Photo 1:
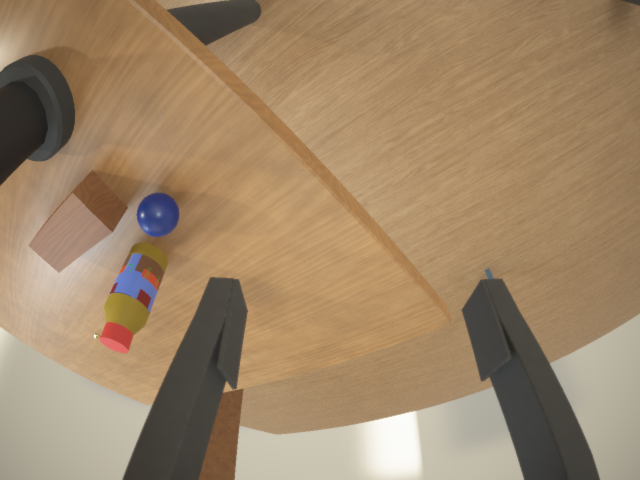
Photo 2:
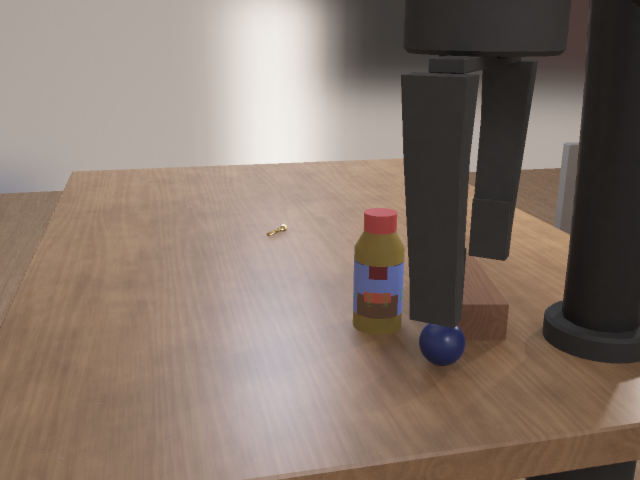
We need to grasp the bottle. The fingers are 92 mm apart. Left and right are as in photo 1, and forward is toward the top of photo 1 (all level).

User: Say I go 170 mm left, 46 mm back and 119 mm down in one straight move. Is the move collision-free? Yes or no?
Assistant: No
